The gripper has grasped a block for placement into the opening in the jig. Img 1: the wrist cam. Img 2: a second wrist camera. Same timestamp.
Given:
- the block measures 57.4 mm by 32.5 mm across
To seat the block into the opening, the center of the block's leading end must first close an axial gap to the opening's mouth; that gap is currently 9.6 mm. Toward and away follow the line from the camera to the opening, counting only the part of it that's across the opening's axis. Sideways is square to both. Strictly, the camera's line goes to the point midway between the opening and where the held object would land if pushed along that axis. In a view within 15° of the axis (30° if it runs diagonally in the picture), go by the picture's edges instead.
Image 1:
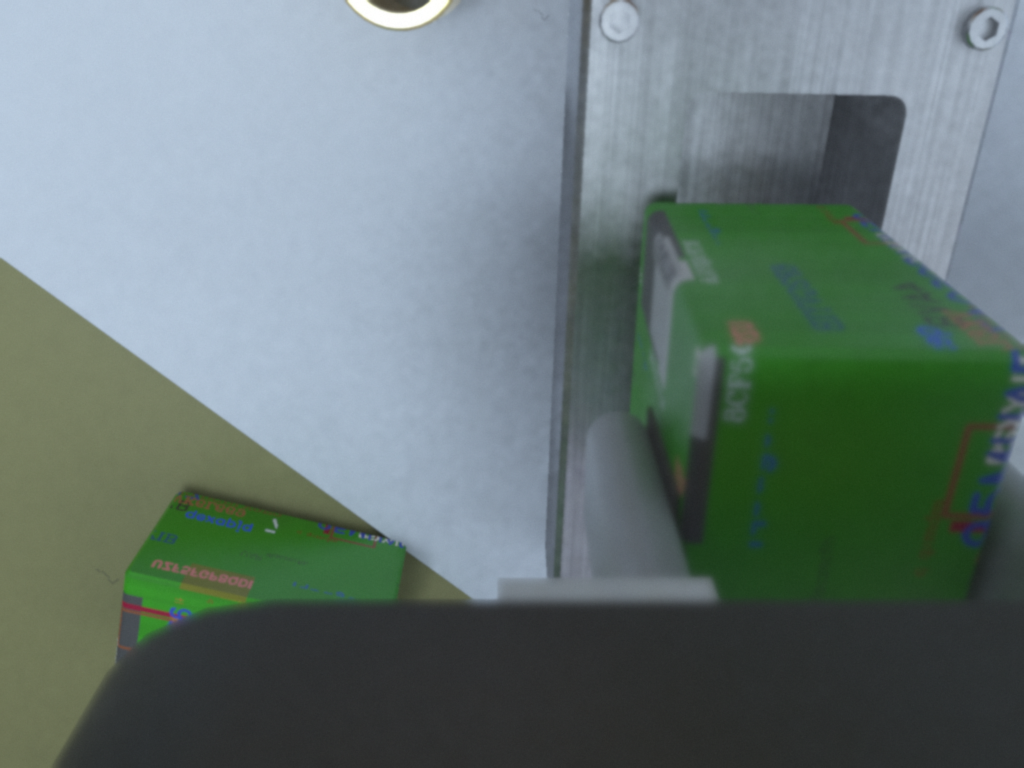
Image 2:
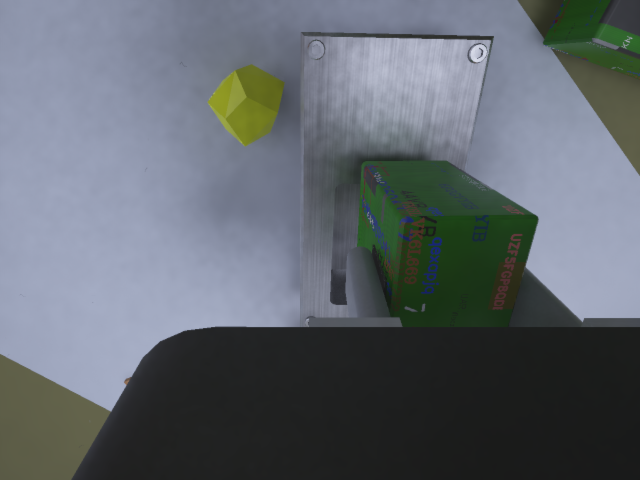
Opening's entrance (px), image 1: (770, 275)
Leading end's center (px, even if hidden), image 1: (728, 369)
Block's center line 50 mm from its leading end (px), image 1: (808, 554)
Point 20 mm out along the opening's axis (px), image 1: (806, 317)
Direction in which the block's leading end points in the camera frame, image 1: [0.04, -0.45, 0.89]
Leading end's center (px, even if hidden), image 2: (397, 231)
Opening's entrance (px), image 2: (372, 249)
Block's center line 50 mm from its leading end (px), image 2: (443, 306)
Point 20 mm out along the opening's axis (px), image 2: (379, 273)
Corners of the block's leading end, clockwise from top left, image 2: (363, 162), (446, 162), (426, 289), (356, 290)
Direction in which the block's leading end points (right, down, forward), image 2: [-0.04, -0.42, 0.91]
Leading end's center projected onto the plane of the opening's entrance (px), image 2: (393, 221)
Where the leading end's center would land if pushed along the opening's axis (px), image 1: (715, 347)
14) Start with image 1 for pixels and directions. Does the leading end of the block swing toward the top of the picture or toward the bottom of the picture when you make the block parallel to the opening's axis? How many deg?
Down, 1 deg
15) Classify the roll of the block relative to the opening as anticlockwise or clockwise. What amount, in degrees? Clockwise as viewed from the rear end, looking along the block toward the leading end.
Anticlockwise, 1 deg
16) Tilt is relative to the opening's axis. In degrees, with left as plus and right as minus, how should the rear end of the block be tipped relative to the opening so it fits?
-2°
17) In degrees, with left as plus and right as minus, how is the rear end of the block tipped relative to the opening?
+2°
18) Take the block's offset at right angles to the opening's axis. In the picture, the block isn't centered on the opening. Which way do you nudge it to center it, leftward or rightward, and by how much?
Rightward, 8.0 mm
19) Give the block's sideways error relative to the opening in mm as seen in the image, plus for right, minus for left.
-8.0 mm
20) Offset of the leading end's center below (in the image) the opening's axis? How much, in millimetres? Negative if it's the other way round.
13.5
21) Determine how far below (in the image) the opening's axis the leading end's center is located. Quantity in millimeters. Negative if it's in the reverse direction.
13.5
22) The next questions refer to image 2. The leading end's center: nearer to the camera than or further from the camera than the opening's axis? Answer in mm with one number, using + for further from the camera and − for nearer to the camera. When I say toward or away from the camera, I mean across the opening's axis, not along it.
-9.2
